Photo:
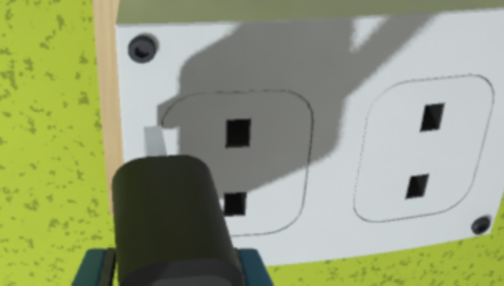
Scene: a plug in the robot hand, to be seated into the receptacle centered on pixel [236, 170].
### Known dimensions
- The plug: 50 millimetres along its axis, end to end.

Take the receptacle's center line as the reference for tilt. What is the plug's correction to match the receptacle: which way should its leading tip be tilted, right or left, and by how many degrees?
Right, 6 degrees
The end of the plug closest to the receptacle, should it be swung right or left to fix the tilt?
It should be swung right.
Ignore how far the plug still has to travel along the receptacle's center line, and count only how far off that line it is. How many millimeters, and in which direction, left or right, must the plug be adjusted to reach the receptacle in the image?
19.8 mm, right
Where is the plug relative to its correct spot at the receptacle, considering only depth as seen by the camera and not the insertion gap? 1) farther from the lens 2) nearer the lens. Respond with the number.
2
